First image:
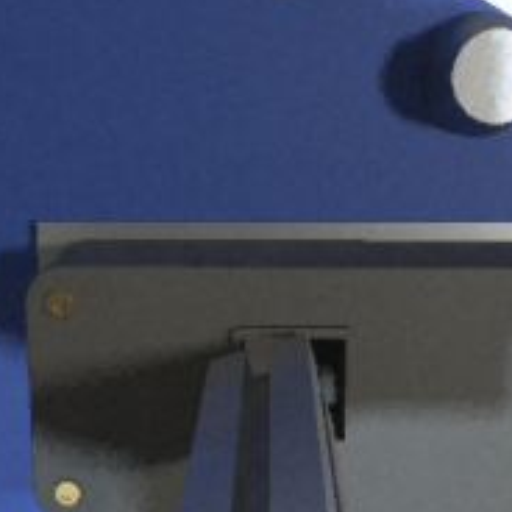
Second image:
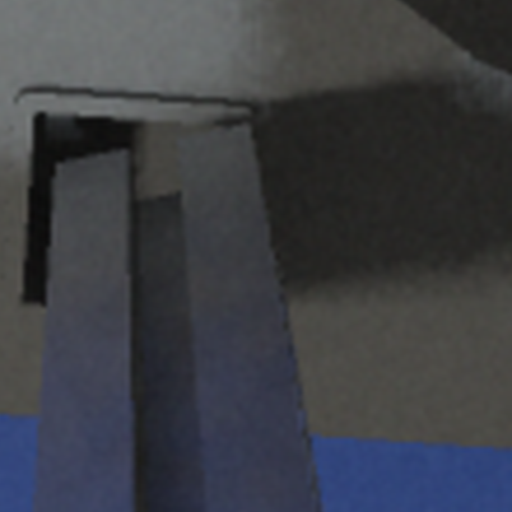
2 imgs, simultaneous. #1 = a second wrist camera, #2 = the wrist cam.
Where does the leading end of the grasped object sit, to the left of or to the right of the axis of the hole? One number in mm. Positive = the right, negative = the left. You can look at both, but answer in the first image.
-3

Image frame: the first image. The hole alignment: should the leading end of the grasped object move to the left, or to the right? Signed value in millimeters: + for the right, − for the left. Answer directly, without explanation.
3

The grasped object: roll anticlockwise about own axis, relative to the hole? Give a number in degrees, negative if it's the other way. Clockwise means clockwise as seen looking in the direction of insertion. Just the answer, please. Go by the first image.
16

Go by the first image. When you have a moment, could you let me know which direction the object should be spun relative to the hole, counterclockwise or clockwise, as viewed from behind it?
Clockwise

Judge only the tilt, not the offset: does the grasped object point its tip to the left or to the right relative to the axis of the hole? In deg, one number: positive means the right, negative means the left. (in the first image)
0

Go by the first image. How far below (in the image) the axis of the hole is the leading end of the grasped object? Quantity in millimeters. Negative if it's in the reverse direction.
0
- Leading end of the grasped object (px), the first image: x=272, y=394
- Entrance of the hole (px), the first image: x=293, y=390
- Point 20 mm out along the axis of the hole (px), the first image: x=295, y=418
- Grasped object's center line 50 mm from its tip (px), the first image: x=272, y=477
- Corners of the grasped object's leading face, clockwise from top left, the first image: x=210, y=360, x=306, y=332, x=333, y=427, x=238, y=454
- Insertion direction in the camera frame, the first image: [0.00, -0.32, 0.95]
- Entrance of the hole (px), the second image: x=129, y=216
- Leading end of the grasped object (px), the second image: x=172, y=234
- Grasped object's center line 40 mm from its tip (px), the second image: x=186, y=443
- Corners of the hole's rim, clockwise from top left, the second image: x=33, y=112, x=239, y=126, x=221, y=318, x=21, y=304
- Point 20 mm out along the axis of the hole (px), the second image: x=130, y=306
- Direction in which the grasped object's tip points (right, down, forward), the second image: [0.01, -0.33, 0.94]
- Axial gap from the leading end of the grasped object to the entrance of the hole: 3 mm
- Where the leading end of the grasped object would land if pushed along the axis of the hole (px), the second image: x=171, y=220
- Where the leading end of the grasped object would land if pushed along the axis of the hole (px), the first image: x=272, y=389
